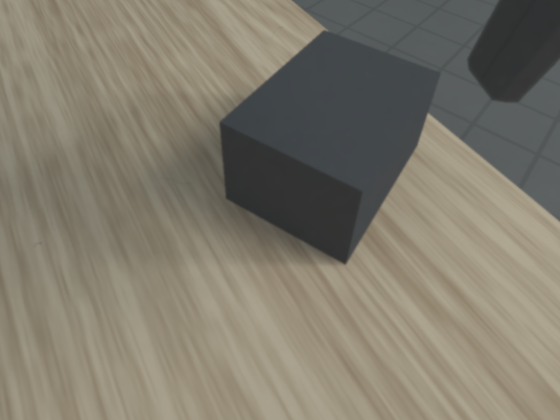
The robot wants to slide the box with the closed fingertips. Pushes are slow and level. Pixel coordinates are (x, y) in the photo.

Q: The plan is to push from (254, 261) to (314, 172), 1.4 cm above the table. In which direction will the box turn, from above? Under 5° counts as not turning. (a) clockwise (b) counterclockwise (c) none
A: c
